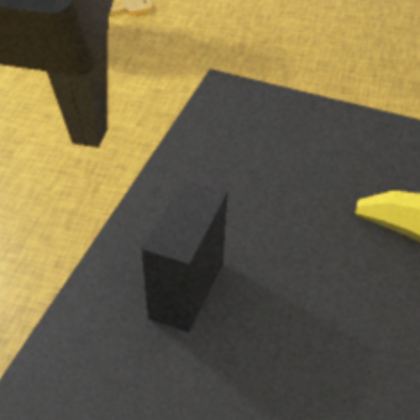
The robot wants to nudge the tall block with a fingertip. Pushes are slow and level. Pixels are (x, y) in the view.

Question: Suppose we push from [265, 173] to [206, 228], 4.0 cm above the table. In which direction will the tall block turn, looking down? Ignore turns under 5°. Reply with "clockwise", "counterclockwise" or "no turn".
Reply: no turn
